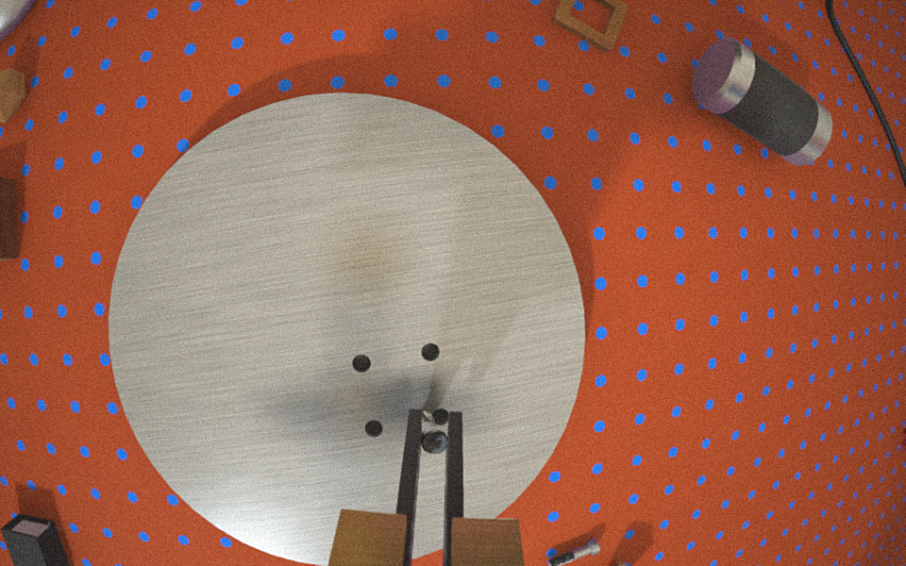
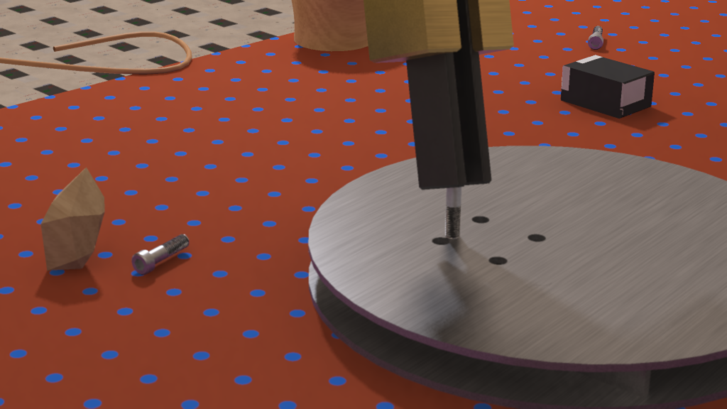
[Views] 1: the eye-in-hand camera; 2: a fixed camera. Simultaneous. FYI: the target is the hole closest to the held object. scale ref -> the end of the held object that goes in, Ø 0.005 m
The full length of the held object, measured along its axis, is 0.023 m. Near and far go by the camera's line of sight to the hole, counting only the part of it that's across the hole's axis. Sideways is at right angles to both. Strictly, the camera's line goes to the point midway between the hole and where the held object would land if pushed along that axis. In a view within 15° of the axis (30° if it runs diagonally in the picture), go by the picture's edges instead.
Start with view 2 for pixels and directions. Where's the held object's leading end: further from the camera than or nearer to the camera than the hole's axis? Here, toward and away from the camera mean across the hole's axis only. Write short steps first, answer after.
View 2: leading end at (452, 236), hole at (441, 241)
View 1: leading end at (424, 417), hole at (440, 417)
Let g be the gap along the axis, d the offset away from view 2's camera, and s the offset to the right in view 2
s ≈ 3.7 mm
In view 2 it looks 1.7 mm out along the axis: 0.91 g + 0.42 d = 1.7
In view 1 it looks -4.8 mm across the axis (right is positive): -0.93 d - 0.36 s = -4.8
Solving: g = 0.1 mm, d = 3.7 mm
=> further
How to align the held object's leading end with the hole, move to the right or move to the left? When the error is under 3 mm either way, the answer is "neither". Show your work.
Leading end at (452, 236), hole at (441, 241)
Gap along the axis ≈ 0.2 mm
Pushed straight in, it lands at (452, 236)
Its miss has a component of 11.3 px to the right
Scale that way ≈ 3.07 px/mm
Offset = 11.3 / 3.07 = 3.7 mm
=> left
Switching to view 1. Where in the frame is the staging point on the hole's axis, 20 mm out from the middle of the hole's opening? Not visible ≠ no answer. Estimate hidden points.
(450, 438)
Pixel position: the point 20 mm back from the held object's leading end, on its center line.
(433, 439)
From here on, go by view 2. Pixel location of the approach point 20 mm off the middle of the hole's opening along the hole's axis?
(442, 184)
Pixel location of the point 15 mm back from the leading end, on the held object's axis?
(453, 194)
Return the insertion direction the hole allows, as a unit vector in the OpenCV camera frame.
[-0.01, 0.92, 0.40]
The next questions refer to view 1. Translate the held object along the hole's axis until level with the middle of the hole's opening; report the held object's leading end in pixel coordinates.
(424, 417)
